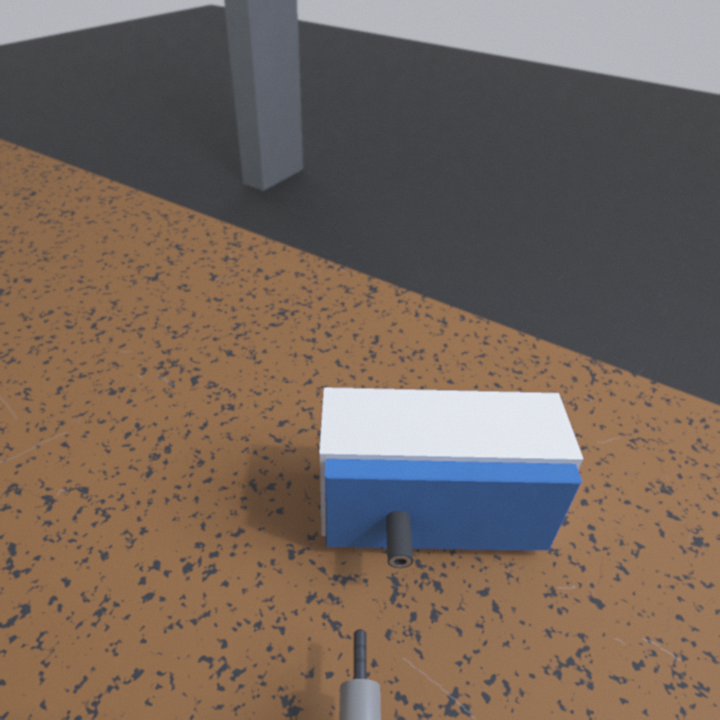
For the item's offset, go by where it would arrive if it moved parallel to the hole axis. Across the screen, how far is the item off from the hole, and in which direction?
12.1 mm to the left
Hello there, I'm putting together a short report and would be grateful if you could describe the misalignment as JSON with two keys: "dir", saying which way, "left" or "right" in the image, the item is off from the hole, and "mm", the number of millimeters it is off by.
{"dir": "left", "mm": 12.1}
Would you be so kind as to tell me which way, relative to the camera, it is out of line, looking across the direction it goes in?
Away from the camera
